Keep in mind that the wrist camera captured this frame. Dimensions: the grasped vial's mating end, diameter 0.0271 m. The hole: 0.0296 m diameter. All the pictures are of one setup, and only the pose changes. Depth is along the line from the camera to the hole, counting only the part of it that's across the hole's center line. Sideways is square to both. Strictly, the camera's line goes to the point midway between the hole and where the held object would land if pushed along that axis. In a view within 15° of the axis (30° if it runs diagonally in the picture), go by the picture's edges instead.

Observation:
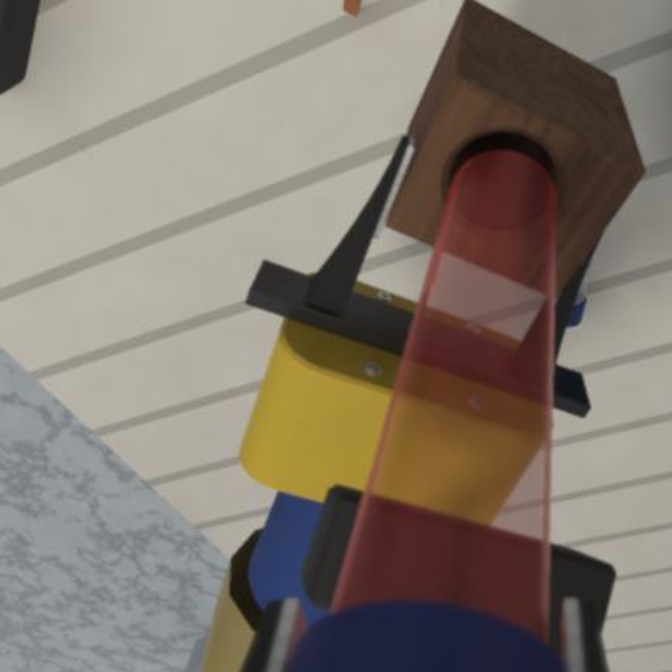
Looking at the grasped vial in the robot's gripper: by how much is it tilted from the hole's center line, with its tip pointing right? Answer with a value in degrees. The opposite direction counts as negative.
4

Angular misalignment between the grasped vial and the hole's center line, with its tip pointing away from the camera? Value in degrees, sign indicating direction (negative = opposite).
3

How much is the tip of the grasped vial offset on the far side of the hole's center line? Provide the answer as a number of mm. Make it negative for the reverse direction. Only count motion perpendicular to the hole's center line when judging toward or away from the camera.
-2.7

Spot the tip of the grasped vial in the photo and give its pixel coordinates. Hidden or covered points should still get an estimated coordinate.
(502, 200)

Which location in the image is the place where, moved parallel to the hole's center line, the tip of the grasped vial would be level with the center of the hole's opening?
(502, 178)

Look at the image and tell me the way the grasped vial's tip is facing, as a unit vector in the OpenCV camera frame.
[0.08, -0.64, 0.77]

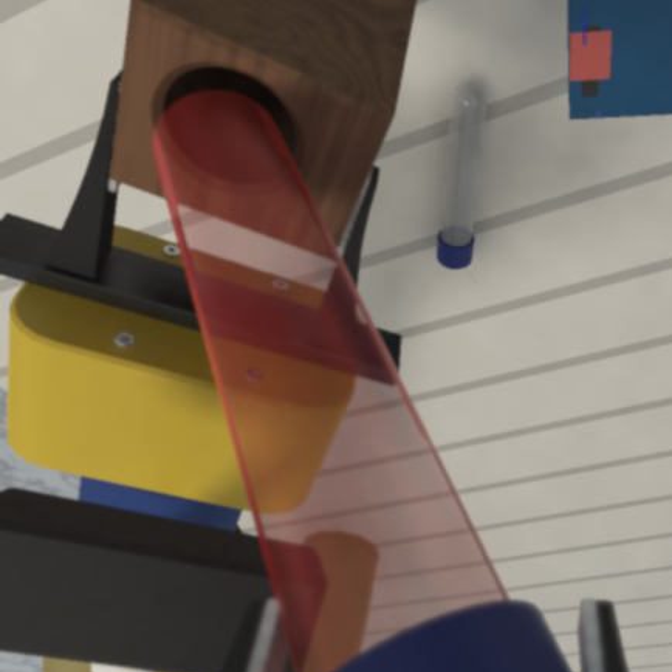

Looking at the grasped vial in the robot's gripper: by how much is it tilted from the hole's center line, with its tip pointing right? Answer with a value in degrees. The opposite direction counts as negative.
-21

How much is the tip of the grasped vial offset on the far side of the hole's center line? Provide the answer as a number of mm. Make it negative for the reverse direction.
0.6

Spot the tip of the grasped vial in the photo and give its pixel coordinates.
(218, 146)

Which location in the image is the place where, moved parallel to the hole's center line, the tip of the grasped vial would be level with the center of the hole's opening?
(224, 134)

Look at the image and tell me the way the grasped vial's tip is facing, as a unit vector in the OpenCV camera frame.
[-0.42, -0.69, 0.58]

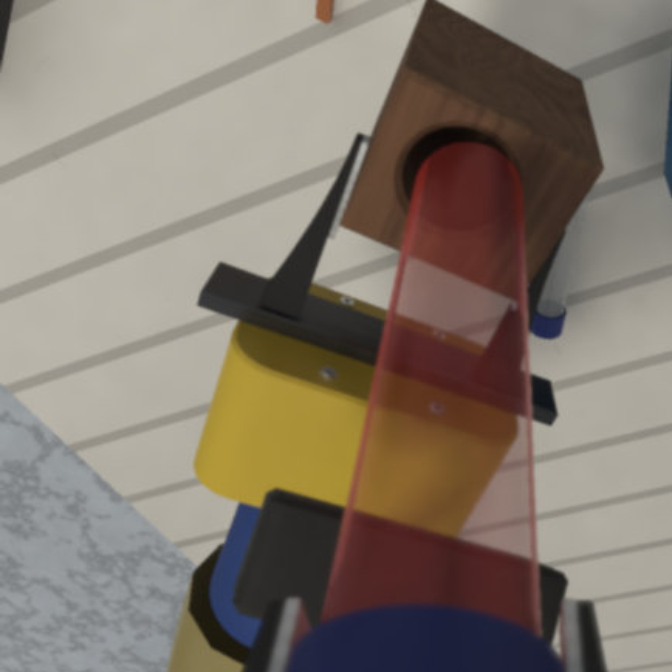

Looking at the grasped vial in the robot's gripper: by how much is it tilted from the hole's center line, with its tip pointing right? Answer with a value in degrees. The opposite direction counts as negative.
0

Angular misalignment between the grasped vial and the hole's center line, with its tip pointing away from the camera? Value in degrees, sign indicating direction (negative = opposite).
0

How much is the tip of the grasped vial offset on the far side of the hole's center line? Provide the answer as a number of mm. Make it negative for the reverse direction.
-1.8

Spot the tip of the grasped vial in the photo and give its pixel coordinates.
(468, 192)

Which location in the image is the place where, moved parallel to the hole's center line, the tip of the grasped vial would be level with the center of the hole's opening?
(469, 179)

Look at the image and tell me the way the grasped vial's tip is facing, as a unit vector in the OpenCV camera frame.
[0.01, -0.65, 0.76]
